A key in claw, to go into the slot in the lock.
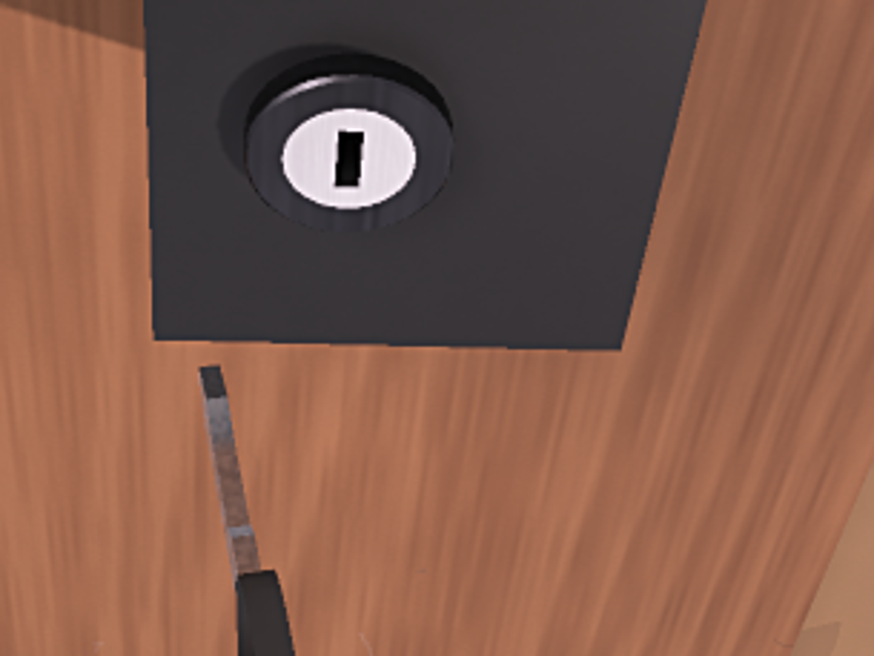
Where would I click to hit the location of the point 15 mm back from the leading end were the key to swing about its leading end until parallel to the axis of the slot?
(202, 501)
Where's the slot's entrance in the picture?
(348, 159)
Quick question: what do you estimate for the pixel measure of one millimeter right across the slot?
10.3
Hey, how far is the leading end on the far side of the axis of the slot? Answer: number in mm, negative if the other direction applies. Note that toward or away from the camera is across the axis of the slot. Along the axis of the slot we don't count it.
14.1
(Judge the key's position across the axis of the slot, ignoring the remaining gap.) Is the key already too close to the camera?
No
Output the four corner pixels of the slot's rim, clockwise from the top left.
(338, 130), (364, 131), (359, 187), (334, 186)
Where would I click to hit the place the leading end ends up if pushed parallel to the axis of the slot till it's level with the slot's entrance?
(214, 260)
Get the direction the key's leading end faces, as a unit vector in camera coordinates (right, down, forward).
[-0.18, -0.66, 0.73]
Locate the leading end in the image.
(209, 372)
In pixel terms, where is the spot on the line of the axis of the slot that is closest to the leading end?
(353, 270)
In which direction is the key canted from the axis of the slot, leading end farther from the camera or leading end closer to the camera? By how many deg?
1 degree closer
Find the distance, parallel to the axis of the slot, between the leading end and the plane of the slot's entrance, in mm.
15.1 mm
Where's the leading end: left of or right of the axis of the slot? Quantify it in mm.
13.3 mm left
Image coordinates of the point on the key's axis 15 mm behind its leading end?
(233, 501)
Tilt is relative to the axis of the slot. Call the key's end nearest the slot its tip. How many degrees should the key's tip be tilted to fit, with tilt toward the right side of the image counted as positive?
10°
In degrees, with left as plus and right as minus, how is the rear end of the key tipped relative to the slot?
-10°
